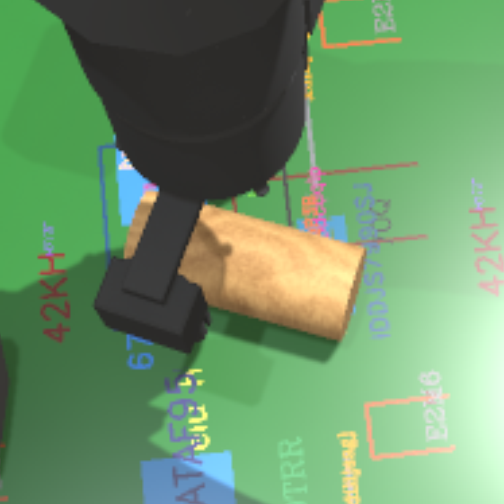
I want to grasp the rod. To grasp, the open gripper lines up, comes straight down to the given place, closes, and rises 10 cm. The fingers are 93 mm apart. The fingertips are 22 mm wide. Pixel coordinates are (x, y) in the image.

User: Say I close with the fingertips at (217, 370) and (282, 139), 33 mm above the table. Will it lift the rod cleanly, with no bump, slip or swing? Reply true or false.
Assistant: false
